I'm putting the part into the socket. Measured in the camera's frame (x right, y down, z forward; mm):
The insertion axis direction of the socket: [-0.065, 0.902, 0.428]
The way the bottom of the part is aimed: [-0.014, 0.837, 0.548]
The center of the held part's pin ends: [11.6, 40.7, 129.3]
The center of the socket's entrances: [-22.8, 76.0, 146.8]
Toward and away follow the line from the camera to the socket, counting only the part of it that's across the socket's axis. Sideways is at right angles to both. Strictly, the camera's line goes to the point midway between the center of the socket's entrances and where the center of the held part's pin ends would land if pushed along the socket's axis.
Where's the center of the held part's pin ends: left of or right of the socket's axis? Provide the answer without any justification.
Right
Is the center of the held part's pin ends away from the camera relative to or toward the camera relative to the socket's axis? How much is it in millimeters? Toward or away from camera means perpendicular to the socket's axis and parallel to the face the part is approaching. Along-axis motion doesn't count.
Toward, 0.2 mm
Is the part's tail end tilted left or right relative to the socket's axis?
Left
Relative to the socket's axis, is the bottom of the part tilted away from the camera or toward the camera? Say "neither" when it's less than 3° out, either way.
Away
